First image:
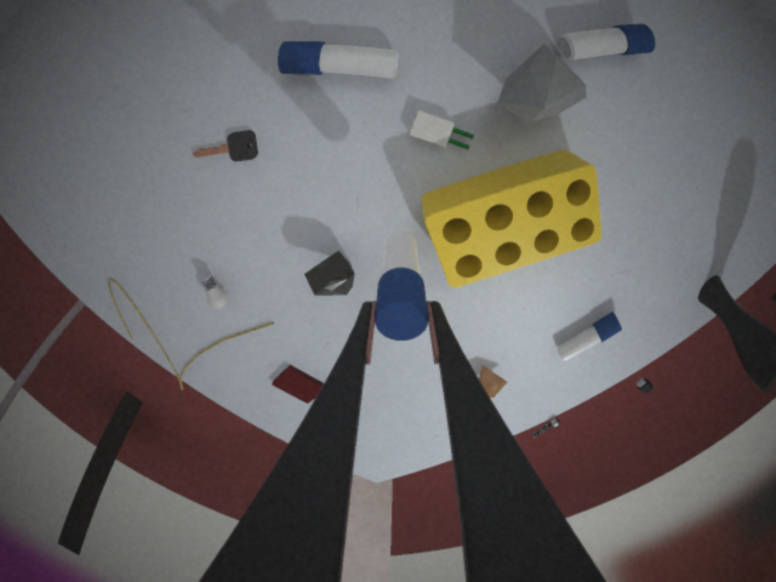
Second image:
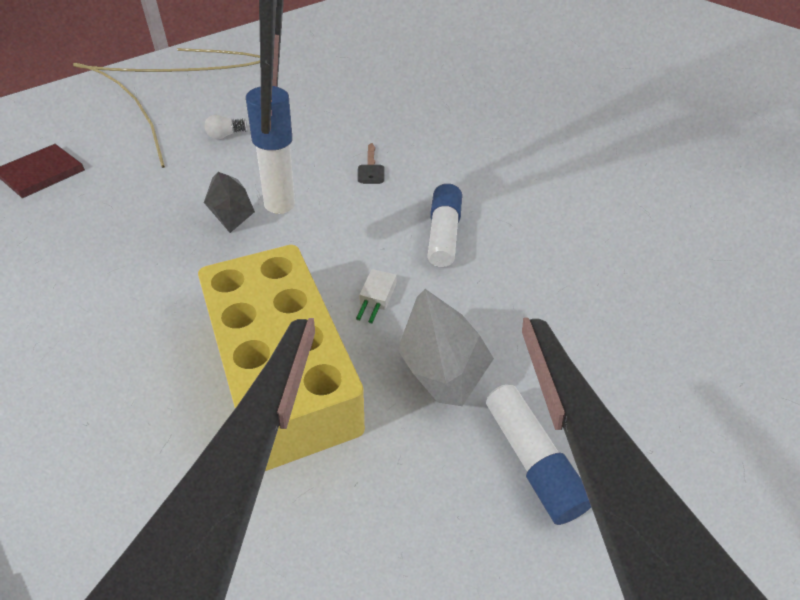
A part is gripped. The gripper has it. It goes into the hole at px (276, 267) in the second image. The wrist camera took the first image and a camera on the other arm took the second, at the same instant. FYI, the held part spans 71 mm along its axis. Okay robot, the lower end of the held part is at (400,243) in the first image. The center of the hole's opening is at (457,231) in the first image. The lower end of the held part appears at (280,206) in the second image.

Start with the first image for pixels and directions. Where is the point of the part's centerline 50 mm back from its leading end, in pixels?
(401,292)
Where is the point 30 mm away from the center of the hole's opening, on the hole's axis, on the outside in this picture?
(464,255)
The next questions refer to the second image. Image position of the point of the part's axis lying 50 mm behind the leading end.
(271,131)
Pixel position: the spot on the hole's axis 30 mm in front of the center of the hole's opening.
(269,227)
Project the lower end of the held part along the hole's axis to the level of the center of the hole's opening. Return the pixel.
(283,227)
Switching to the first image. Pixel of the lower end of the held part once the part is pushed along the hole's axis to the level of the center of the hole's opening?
(400,230)
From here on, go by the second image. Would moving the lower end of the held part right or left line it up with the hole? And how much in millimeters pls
Left, 8 mm
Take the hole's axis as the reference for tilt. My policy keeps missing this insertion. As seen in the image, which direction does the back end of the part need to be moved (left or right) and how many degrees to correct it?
Left, 2 degrees
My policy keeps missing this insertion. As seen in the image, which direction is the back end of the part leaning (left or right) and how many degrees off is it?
Right, 2 degrees
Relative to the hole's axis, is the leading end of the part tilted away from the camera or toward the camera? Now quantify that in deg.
Away, 1 deg
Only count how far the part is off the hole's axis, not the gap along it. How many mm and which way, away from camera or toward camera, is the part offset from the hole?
35 mm away from the camera.
